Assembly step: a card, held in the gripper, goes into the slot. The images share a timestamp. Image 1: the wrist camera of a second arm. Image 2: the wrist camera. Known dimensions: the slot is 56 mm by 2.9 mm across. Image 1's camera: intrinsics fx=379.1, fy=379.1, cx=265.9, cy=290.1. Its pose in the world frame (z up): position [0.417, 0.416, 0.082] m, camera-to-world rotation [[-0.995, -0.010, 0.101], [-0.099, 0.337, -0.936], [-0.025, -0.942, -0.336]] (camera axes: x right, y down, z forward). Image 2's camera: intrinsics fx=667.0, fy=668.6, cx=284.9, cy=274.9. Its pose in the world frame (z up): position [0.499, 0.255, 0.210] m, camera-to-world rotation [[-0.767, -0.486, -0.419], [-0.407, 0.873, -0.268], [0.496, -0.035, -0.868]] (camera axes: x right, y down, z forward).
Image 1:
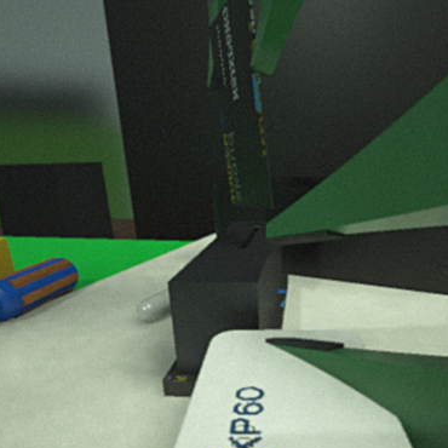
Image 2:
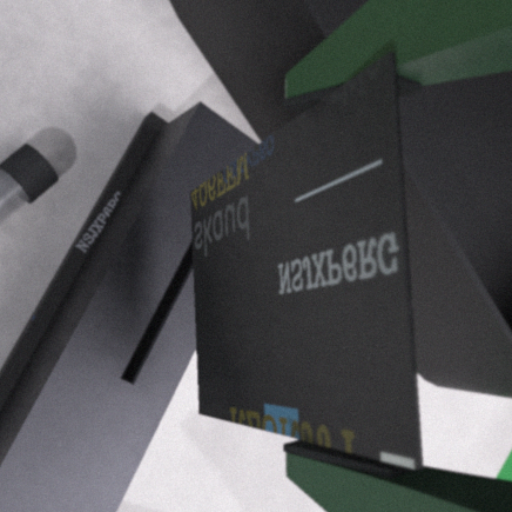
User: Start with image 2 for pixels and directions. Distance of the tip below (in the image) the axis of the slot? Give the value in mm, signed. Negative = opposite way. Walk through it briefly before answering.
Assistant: Tip at [195, 301], slot at [177, 283]
Gap along the axis ≈ 15.7 mm
Pushed straight in, it lands at [173, 301]
Its miss has a component of 18.4 px toward the bottom of the picture
Scale that way ≈ 3.79 px/mm
Offset = 18.4 / 3.79 = 4.9 mm
=> 4.9
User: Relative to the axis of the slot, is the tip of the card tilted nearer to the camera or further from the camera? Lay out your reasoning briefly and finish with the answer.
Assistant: If it were straight, the card would be seen about 22° from end-on
It's seen about 19° from end-on
Its rear end leans 22 - 19 = 3° nearer to the camera, so its tip points further from the camera
=> Further
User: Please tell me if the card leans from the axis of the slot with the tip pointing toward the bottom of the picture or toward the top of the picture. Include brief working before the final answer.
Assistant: Tip at [195, 301]
50 mm back along its center line: [285, 281]
If it were straight, that would be at [302, 301]
The difference has a component of 20.1 px toward the top of the picture
At about 5.64 px/mm, that's 20.1 / 5.64 = 3.6 mm
Its rear end leans asin(3.6 / 50) = 4° that way, so its tip points toward the bottom of the picture
=> Down
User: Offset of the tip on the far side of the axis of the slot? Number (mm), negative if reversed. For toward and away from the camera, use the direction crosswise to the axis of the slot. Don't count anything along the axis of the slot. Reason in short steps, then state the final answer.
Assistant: Image 2: tip at [195, 301], slot at [177, 283]
Image 1: tip at [250, 206], slot at [250, 235]
Let g be the gap along the axis, d the offset away from image 2's camera, and s the offset downward in image 2
s ≈ 4.9 mm
In image 2 it looks 4.1 mm out along the axis: 0.35 g + 0.94 d - 0.04 s = 4.1
In image 1 it looks 14.4 mm out along the axis: 0.98 g + 0.07 d - 0.18 s = 14.4
Solving: g = 15.7 mm, d = -1.3 mm
=> -1.3
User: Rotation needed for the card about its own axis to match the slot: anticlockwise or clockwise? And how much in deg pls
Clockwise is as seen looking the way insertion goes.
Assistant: Clockwise, 29°
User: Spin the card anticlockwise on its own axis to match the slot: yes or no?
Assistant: No
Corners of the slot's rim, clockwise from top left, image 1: [254, 226], [259, 226], [245, 248], [238, 248]
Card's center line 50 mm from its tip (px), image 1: [236, 95]
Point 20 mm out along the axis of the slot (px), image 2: [207, 280]
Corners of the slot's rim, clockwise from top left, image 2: [218, 191], [227, 196], [132, 382], [122, 377]
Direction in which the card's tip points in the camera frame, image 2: [-0.44, 0.10, 0.89]
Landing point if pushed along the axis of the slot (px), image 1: [251, 237]
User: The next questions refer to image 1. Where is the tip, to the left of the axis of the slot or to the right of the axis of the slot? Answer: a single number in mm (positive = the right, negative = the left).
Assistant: 0.6
